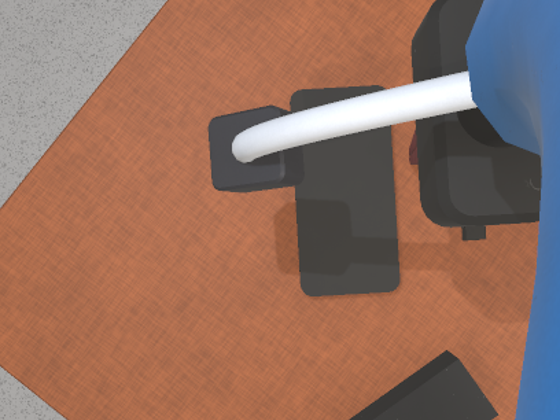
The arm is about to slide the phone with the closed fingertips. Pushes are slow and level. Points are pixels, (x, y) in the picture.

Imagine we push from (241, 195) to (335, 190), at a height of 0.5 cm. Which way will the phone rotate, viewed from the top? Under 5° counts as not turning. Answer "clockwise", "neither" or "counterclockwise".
neither
